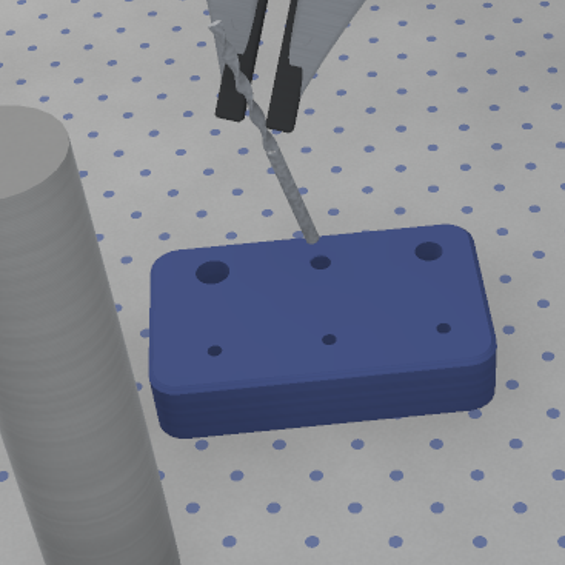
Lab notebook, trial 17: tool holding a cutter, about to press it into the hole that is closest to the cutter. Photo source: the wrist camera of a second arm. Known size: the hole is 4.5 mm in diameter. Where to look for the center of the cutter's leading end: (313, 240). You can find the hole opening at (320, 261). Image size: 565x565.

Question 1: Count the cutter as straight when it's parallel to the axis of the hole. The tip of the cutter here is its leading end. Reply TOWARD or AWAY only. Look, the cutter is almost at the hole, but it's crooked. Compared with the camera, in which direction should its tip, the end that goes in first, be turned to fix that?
AWAY

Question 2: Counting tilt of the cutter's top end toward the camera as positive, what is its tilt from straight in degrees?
-3°

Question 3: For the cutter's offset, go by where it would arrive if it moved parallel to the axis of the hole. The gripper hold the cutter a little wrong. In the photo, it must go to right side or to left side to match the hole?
Right side

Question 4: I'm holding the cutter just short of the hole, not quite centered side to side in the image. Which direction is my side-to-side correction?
Rightward.

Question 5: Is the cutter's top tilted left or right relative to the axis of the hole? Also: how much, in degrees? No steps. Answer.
15° left
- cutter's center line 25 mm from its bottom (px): (273, 152)
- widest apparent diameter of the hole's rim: 20 px
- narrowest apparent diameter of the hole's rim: 13 px
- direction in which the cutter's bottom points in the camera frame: [0.32, 0.69, 0.65]
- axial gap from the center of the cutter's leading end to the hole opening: 6.3 mm
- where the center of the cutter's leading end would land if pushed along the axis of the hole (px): (315, 261)
